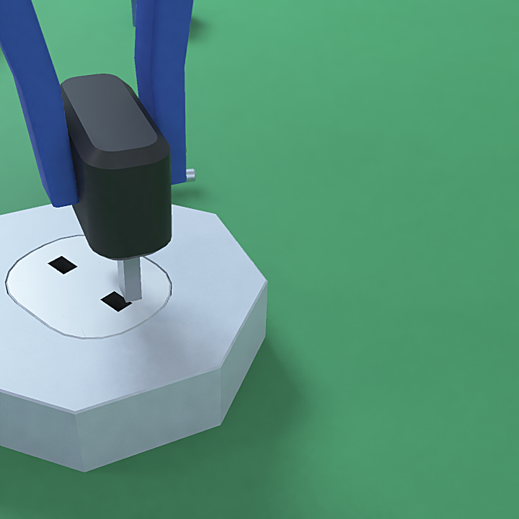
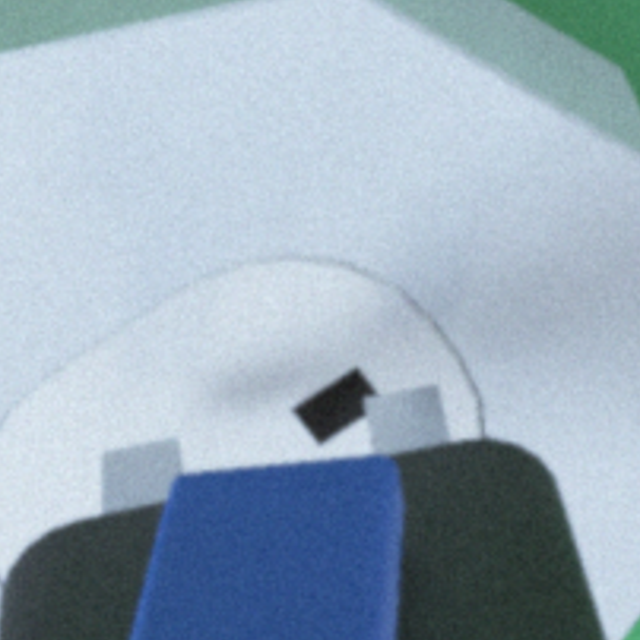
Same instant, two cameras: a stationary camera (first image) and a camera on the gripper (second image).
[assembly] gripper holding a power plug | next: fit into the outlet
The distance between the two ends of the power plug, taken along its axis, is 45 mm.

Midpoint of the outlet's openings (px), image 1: [88, 282]
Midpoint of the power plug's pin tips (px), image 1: [118, 268]
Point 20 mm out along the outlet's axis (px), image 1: [80, 219]
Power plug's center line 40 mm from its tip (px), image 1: [108, 129]
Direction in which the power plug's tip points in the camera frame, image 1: [-0.05, 0.79, 0.61]
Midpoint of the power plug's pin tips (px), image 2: [274, 434]
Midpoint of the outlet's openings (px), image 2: [233, 474]
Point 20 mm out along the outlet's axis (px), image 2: [242, 636]
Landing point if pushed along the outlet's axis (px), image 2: [270, 393]
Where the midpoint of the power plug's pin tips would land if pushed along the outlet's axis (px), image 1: [120, 286]

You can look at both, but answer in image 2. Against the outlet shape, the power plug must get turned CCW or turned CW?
CCW

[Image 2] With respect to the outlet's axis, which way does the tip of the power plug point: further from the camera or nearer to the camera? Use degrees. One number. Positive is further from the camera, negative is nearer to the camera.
+1

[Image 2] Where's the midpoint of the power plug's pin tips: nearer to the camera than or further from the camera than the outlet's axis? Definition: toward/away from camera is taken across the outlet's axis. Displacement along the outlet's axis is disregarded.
Nearer

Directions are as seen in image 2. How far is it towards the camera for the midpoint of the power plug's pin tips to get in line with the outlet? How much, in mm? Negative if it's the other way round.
-8

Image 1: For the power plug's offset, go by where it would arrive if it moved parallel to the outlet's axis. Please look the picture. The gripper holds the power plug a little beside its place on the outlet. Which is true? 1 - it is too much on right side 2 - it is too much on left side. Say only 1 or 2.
1
